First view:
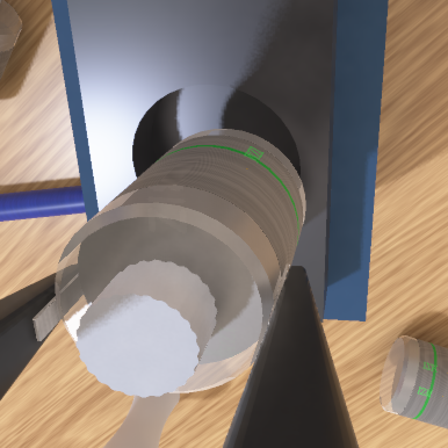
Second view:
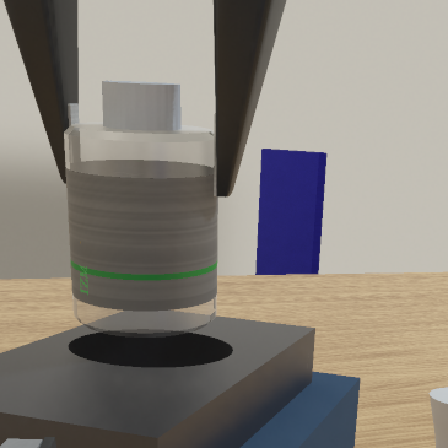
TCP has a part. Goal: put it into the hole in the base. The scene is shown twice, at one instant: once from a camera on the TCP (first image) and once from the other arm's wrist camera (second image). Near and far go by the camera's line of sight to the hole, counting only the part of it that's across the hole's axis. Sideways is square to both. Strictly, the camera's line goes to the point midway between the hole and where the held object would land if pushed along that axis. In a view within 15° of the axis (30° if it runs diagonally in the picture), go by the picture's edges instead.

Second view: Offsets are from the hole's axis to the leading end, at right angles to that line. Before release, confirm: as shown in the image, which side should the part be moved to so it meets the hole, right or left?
Right
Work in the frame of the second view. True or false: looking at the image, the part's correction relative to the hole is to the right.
True
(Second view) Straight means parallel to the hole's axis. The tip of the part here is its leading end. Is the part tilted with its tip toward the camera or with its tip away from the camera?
It's tilted 5° with its tip away from the camera.
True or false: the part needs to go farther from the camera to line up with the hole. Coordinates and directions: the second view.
False
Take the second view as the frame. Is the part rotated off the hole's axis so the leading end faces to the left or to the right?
right
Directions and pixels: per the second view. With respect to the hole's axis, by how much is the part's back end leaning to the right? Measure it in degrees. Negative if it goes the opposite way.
-2
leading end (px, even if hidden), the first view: (231, 199)
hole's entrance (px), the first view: (216, 165)
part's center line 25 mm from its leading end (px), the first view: (206, 238)
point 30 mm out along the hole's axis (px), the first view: (186, 215)
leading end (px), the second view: (146, 318)
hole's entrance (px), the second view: (151, 346)
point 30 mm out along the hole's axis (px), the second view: (153, 247)
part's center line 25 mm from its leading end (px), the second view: (144, 237)
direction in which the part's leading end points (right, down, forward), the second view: [-0.05, 0.93, 0.37]
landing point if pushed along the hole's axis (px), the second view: (146, 339)
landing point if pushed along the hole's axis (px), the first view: (236, 189)
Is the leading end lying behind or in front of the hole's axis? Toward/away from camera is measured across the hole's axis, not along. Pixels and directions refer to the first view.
behind
